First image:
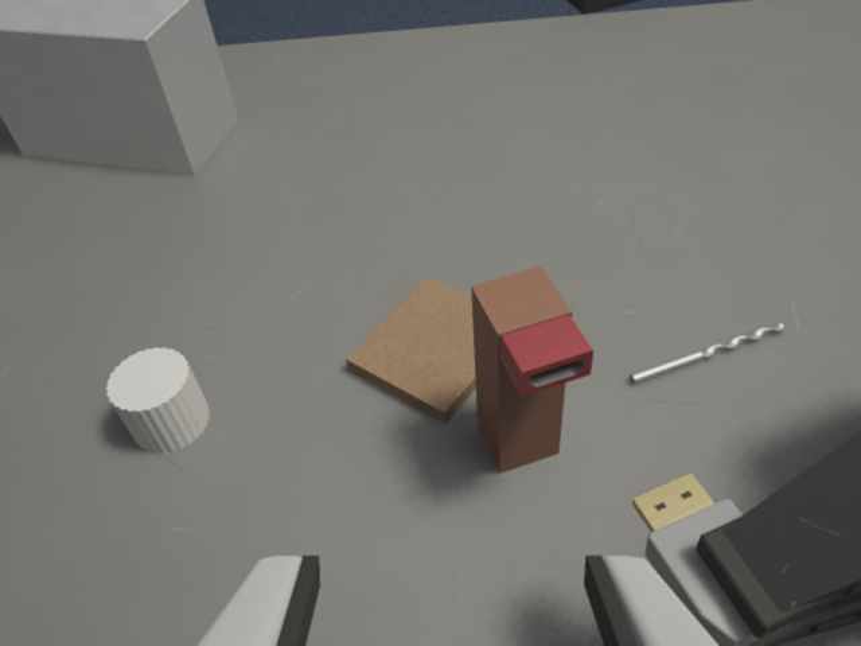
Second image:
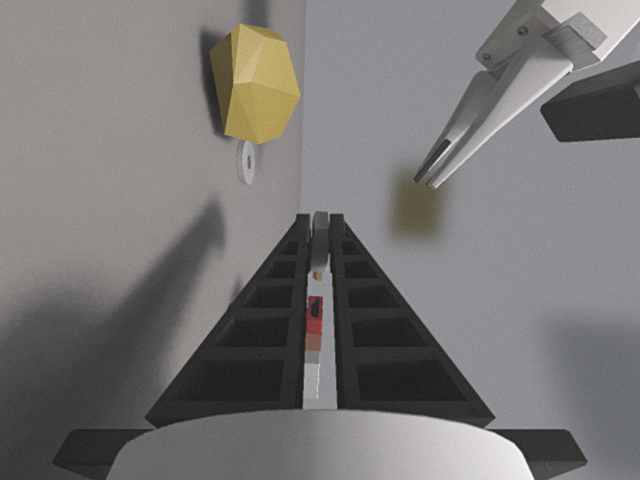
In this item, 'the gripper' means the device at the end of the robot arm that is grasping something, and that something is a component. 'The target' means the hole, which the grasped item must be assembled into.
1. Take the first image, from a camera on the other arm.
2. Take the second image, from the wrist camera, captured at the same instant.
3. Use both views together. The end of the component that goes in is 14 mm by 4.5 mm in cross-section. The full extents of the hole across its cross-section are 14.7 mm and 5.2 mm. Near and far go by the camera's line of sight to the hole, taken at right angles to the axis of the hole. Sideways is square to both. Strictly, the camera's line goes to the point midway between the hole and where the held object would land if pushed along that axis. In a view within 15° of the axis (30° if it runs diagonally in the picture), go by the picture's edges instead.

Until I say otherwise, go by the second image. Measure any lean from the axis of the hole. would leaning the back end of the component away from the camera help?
yes

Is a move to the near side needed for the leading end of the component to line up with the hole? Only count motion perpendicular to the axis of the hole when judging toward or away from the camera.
no

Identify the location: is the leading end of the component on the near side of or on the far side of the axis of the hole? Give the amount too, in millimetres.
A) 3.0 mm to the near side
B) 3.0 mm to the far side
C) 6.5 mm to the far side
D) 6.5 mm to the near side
D
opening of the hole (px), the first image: (556, 373)
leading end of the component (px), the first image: (660, 490)
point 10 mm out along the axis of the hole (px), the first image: (575, 404)
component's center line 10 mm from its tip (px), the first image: (688, 529)
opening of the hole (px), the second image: (314, 307)
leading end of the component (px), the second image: (317, 271)
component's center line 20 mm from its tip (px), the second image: (319, 241)
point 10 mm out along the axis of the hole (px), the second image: (315, 296)
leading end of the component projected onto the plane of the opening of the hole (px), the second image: (314, 316)
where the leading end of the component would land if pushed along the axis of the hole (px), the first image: (581, 365)
